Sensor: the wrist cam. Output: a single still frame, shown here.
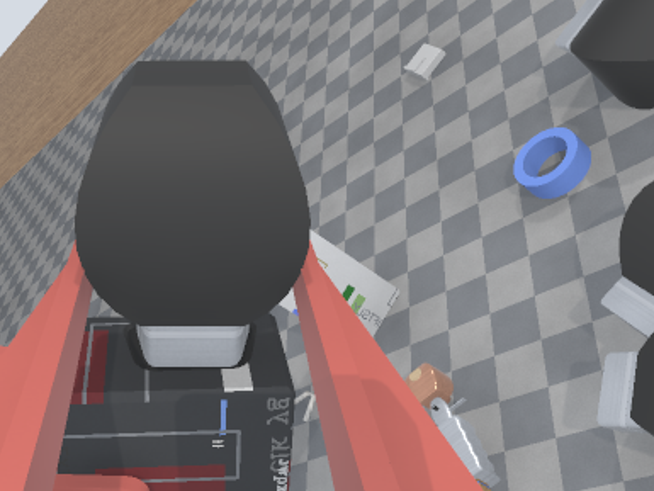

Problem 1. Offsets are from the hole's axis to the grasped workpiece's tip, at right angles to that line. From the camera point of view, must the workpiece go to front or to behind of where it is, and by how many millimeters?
To behind, 2 mm
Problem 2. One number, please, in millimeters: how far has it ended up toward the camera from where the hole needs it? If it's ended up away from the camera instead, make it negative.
+2 mm
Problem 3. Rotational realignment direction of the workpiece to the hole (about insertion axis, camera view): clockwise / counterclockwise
counterclockwise
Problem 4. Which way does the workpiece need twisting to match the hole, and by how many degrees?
Counterclockwise, 3°
